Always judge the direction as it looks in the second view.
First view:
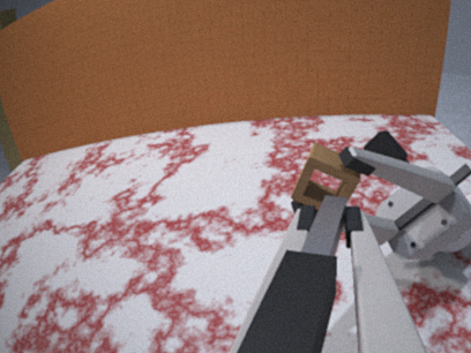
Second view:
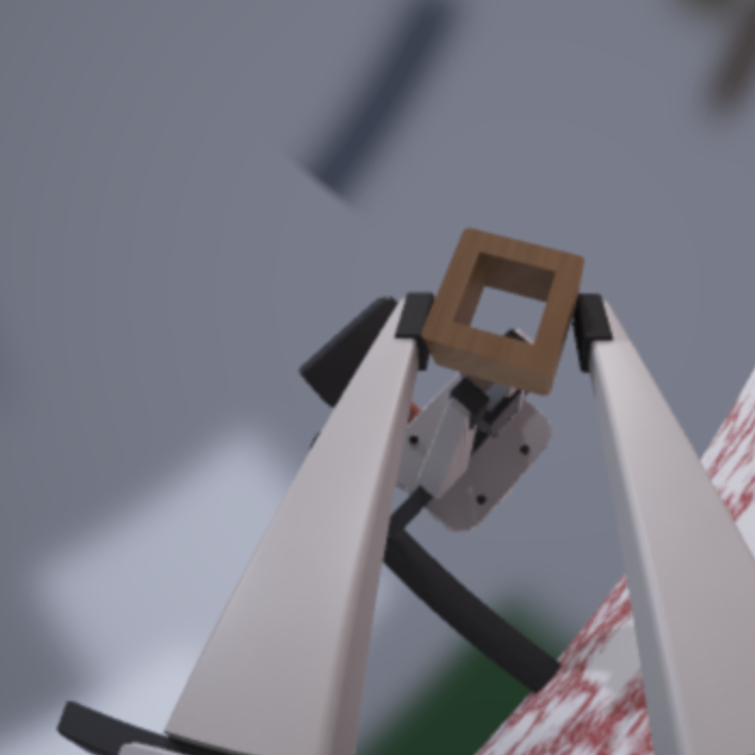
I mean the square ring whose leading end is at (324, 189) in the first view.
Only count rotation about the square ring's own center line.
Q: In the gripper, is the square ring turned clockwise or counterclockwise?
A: clockwise
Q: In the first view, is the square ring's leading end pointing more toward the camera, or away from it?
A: toward
